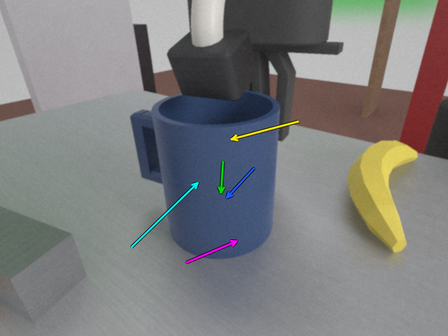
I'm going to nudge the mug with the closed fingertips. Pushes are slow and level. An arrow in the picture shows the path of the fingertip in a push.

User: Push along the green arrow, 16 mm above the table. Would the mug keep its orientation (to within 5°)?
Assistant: No
